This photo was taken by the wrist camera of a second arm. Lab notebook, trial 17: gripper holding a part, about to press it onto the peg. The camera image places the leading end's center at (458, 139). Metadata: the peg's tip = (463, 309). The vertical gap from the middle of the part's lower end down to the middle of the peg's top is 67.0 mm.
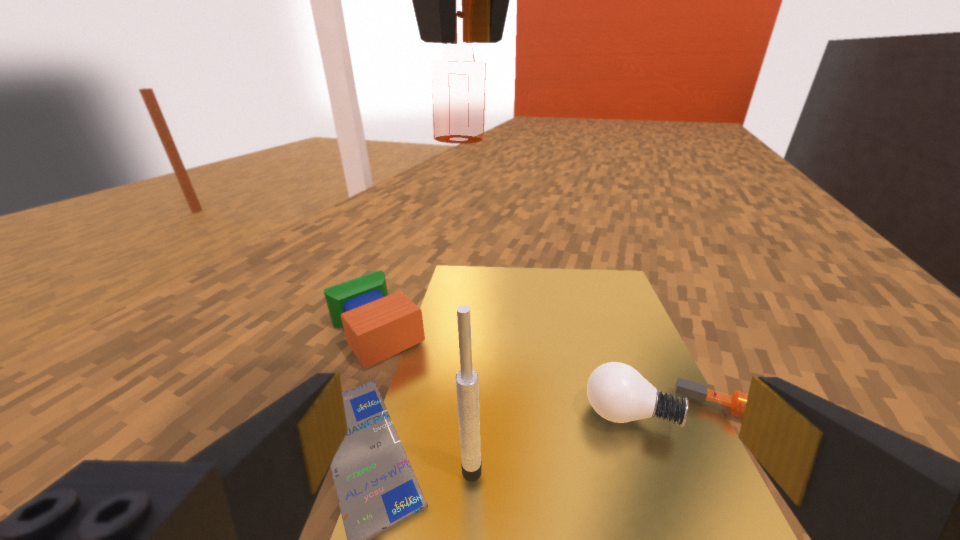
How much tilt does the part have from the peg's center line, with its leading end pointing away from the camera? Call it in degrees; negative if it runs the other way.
-1
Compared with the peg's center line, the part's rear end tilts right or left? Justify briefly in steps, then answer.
Leading end at (458, 139)
30 mm back along its center line: (458, 23)
If it were straight, that would be at (453, 22)
The difference has a component of 5.7 px right
At about 3.72 px/mm, that's 5.7 / 3.72 = 1.5 mm
Its rear end leans asin(1.5 / 30) = 3° that way, so its leading end points left
Answer: Right
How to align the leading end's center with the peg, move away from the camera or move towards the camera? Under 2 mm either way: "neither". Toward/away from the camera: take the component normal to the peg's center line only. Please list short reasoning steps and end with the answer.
Leading end at (458, 139), peg at (463, 309)
Gap along the axis ≈ 67.0 mm
Pushed straight on, it lands at (466, 314)
Its miss has a component of 5.4 px towards the camera
Scale that way ≈ 1.48 px/mm
Offset = 5.4 / 1.48 = 3.6 mm
Answer: Away
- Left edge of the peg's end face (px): (456, 309)
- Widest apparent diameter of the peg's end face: 13 px
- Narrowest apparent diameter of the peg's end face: 8 px
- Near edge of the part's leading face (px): (459, 143)
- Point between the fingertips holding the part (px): (460, 43)
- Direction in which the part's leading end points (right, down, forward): [-0.03, 0.88, 0.48]
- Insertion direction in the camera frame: [0.02, 0.87, 0.50]
